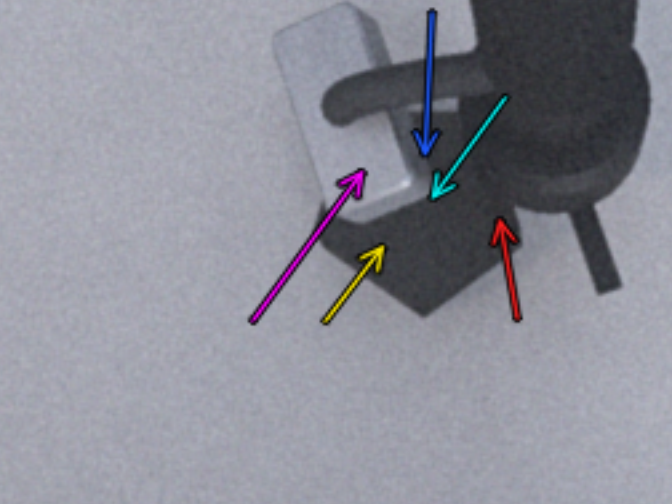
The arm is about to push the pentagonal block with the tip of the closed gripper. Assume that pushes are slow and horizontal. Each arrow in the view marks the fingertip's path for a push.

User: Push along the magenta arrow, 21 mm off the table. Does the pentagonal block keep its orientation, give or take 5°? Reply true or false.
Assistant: false
